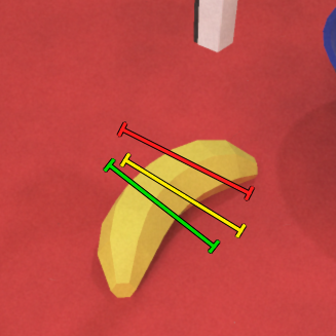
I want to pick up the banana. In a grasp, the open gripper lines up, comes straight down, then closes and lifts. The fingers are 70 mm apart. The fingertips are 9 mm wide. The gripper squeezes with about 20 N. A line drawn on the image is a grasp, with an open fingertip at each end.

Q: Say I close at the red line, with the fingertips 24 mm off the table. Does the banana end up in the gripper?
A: No.
